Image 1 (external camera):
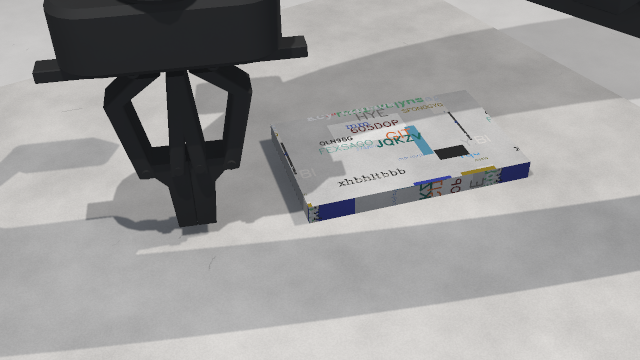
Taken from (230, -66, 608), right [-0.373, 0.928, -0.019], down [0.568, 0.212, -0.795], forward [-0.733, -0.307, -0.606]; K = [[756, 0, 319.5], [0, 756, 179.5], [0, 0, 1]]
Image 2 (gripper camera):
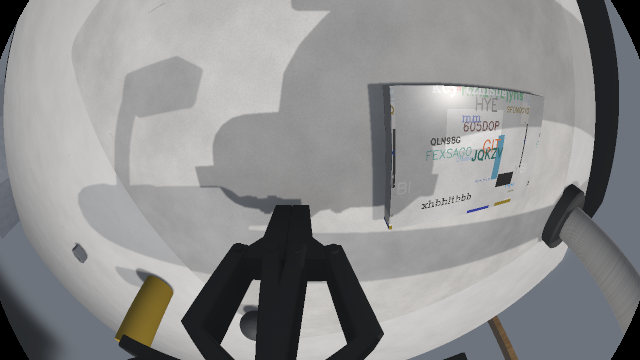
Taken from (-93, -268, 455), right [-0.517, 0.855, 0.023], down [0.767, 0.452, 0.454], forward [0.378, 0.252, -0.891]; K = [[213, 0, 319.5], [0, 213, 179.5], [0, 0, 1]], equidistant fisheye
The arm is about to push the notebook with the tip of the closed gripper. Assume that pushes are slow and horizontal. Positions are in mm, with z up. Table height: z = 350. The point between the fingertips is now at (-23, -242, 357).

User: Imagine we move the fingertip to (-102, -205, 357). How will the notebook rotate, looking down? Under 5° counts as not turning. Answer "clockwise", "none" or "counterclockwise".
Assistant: clockwise
